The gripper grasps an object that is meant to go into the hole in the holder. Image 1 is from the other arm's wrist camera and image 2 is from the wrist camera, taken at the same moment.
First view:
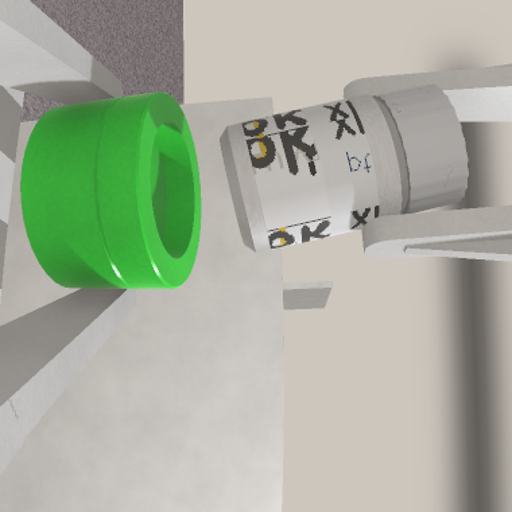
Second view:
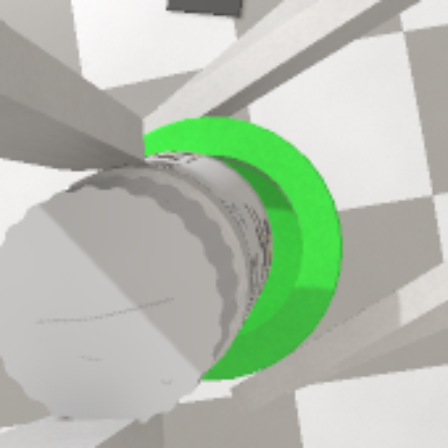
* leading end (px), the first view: (232, 191)
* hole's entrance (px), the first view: (175, 189)
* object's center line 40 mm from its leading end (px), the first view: (422, 148)
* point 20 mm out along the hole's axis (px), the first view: (274, 183)
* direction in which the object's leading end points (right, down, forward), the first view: [-0.95, 0.22, 0.21]
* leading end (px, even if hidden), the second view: (181, 243)
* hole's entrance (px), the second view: (208, 247)
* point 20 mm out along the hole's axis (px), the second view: (194, 235)
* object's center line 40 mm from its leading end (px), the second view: (111, 300)
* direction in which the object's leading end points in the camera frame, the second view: [0.17, -0.23, 0.96]
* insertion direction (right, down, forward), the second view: [0.10, -0.01, 0.99]
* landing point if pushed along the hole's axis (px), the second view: (190, 249)
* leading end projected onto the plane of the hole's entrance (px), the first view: (179, 194)
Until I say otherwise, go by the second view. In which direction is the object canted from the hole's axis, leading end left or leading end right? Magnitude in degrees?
right, 4°
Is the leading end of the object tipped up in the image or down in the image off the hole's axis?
up
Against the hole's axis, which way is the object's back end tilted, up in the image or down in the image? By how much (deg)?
down, 13°
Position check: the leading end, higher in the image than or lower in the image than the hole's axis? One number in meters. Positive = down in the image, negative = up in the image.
0.000
